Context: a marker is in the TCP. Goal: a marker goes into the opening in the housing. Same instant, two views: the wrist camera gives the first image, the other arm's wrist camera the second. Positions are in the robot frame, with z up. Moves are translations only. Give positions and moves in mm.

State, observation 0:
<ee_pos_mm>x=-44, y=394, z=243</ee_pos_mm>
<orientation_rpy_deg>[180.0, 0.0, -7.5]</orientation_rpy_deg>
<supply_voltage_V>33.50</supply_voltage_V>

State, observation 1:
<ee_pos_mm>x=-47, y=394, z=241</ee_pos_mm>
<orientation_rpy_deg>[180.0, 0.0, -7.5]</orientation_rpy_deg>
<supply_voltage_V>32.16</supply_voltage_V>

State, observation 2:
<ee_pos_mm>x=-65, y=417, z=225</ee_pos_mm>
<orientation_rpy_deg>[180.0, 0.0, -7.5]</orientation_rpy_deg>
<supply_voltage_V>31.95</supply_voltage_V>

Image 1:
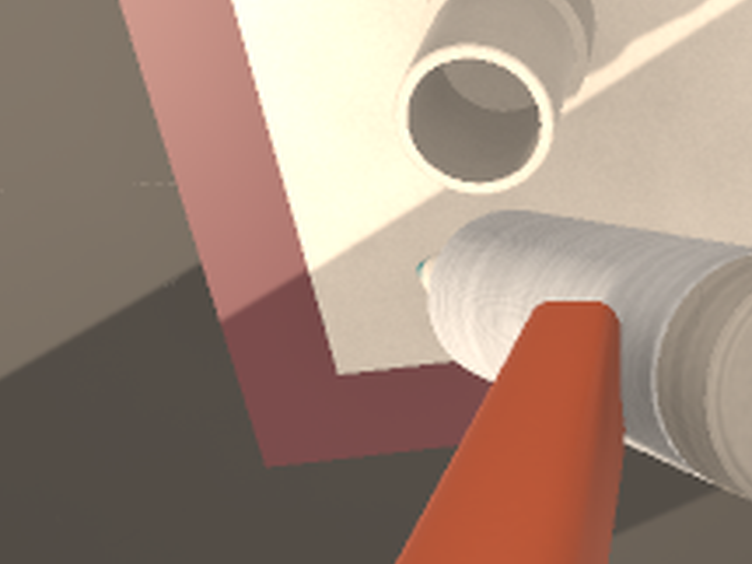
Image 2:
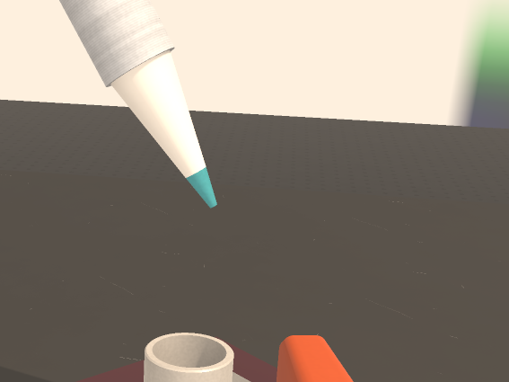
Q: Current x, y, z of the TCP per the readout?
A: x=-65, y=417, z=225
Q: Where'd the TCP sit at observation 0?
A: x=-44, y=394, z=243
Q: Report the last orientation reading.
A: [180.0, 0.0, -7.5]
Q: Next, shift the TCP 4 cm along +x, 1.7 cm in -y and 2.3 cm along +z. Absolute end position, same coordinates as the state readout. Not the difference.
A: x=-25, y=400, z=248
